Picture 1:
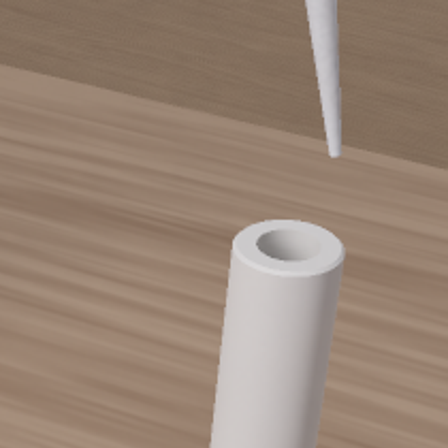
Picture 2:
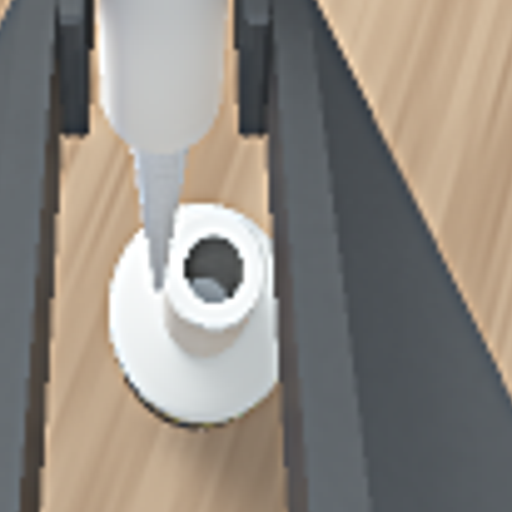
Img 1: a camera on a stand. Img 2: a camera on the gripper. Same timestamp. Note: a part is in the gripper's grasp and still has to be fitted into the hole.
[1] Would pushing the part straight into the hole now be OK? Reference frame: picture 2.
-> Not yet. Swing the part's upper end 11.7 degrees down in the image, pivoting on its leading end. Shift the part 6.5 mm right and 3.0 mm up in the image. Then guide it straight in.
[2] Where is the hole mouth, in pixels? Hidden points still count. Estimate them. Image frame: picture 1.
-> (288,245)
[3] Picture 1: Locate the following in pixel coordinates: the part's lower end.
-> (335,153)
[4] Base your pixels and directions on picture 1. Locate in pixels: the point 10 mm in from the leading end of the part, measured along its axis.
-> (327,65)
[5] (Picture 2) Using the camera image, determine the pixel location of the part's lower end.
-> (158,285)
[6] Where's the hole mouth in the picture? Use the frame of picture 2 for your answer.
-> (214,268)
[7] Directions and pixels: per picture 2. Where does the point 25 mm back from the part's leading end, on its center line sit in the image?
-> (159,199)
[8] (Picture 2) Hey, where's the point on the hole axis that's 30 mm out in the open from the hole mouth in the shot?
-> (223,236)
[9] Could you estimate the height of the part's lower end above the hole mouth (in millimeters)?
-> 14.8
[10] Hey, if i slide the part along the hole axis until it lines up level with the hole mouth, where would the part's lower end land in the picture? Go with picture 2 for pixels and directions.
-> (158,298)
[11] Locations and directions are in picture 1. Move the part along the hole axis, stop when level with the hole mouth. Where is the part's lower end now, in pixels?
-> (318,277)
